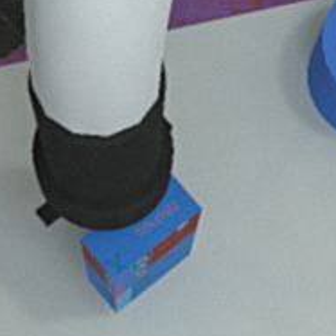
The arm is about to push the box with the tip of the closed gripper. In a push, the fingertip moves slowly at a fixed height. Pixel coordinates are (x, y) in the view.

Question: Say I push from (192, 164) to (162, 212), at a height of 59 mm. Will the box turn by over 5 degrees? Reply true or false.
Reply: false
